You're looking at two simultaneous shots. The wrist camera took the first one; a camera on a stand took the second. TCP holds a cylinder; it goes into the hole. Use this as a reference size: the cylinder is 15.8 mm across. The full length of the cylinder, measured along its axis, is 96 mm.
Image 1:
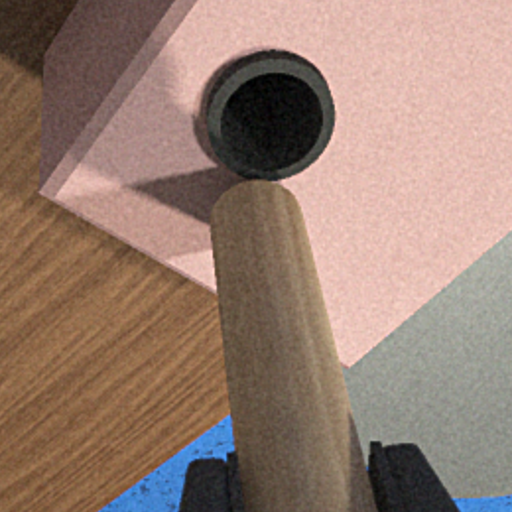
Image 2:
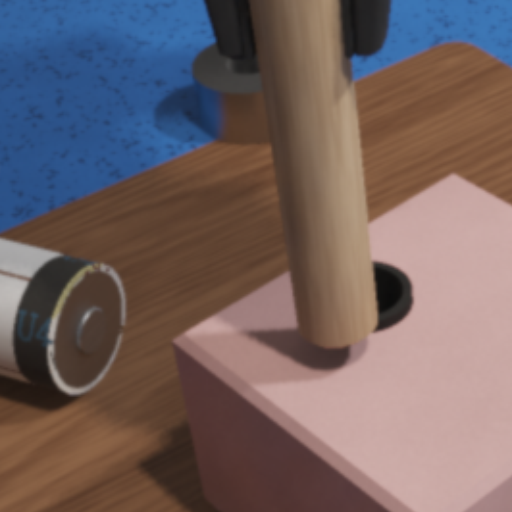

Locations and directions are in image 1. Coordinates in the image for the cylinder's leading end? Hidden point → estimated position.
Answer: (256, 220)
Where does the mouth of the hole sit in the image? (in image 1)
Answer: (272, 124)
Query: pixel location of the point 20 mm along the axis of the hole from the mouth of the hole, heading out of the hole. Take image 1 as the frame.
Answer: (292, 198)
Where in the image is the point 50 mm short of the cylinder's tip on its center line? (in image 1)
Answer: (293, 431)
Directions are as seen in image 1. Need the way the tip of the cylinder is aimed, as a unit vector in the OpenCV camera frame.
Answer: [-0.11, -0.75, 0.66]
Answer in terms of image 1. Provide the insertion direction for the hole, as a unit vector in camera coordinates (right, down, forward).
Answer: [-0.15, -0.79, 0.60]
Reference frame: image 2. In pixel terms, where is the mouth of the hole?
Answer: (363, 291)
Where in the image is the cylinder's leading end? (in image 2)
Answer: (338, 326)
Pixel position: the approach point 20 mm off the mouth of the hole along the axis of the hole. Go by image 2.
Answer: (357, 212)
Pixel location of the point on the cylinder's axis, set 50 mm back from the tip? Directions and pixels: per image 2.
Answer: (309, 96)
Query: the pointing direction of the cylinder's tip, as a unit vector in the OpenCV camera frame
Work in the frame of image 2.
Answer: [0.09, 0.77, 0.64]
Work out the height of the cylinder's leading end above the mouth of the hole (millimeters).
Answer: 3.3 mm
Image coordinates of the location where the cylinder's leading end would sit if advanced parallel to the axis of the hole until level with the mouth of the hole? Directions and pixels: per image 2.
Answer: (339, 338)
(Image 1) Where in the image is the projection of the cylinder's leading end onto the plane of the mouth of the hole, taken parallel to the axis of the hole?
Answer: (253, 208)
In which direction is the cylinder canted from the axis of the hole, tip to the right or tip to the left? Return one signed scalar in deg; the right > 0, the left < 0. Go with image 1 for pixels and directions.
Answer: 1
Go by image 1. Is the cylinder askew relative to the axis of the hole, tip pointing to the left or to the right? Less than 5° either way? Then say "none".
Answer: none
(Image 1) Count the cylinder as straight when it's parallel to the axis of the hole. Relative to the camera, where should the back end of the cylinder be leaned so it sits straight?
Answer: Away from the camera
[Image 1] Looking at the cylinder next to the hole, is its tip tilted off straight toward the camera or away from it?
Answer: Its tip is tilted off away from the camera.
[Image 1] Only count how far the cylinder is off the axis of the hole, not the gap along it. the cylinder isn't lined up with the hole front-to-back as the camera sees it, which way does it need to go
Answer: forward, toward the camera
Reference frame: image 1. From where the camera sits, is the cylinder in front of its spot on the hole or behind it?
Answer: behind
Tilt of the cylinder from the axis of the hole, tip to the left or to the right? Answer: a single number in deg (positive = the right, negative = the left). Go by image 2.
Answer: 1
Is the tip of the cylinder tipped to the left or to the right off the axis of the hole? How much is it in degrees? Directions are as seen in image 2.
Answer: Right, 1°
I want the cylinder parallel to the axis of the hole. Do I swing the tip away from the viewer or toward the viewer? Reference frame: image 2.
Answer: Away
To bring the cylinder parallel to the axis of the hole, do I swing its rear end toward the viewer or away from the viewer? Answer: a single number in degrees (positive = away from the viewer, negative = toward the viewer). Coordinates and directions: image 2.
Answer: -4
